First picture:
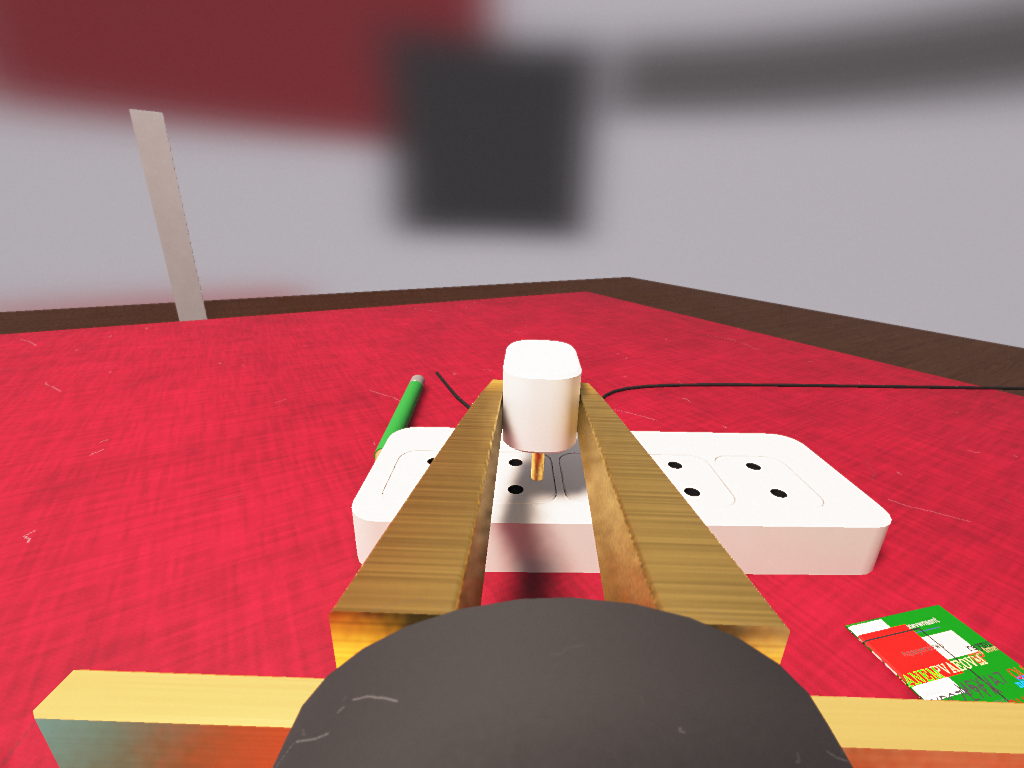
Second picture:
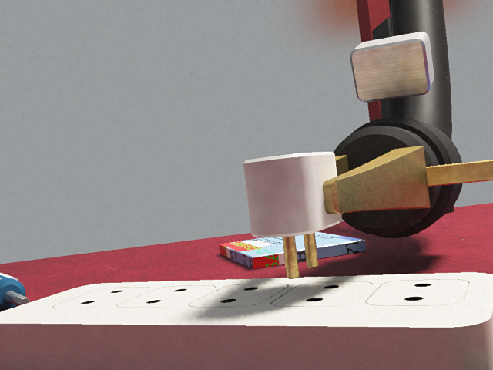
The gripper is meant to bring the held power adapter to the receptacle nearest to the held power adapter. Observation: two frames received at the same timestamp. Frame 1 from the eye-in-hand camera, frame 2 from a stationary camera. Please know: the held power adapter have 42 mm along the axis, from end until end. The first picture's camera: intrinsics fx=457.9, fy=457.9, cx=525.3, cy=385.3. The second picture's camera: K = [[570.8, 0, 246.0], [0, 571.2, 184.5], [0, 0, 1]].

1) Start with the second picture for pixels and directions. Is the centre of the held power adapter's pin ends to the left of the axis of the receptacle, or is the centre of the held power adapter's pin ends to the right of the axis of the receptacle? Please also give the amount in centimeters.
Left, 0.61 cm

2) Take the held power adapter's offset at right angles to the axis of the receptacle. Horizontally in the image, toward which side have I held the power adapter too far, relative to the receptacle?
The left.

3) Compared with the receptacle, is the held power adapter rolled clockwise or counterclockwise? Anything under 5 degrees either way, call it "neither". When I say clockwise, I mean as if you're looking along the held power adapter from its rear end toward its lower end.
neither

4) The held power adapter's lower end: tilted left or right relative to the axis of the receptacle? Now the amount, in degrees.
0 degrees

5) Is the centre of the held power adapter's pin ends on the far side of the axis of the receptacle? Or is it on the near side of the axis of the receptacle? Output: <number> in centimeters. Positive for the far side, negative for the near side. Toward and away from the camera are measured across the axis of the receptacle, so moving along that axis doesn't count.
0.58

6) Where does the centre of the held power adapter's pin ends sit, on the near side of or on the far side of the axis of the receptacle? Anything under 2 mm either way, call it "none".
Far side
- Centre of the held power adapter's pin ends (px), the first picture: [536, 464]
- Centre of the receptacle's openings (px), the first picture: [515, 475]
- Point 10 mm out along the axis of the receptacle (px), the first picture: [516, 451]
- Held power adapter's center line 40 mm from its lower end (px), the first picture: [541, 360]
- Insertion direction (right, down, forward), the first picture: [-0.03, 0.94, 0.35]
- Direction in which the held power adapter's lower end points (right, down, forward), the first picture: [-0.03, 0.94, 0.35]
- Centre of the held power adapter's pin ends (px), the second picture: [303, 272]
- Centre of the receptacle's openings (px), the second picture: [323, 293]
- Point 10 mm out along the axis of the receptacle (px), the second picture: [320, 264]
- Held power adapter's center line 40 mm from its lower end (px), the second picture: [290, 161]
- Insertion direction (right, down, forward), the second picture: [0.11, 0.99, 0.01]
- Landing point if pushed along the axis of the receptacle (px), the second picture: [305, 291]
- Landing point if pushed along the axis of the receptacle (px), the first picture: [536, 480]
